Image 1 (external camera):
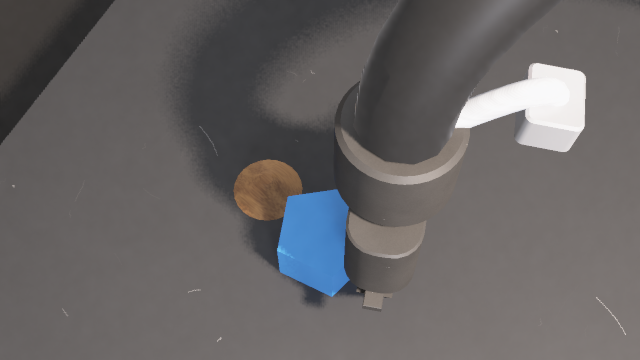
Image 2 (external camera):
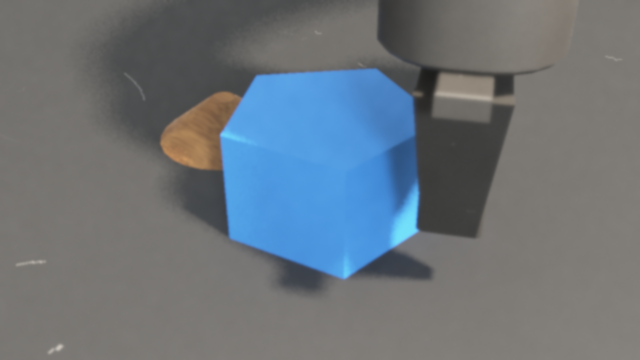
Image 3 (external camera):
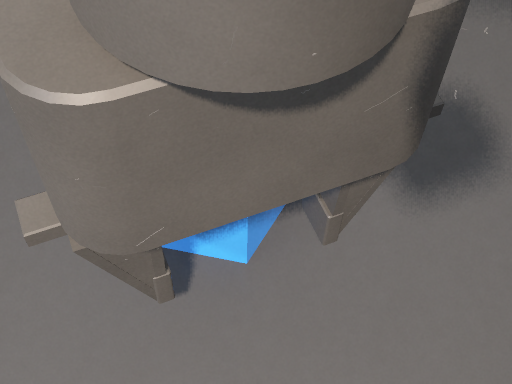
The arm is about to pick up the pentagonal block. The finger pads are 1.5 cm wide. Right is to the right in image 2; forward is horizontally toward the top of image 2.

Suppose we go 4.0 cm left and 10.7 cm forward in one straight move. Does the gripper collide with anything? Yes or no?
Yes
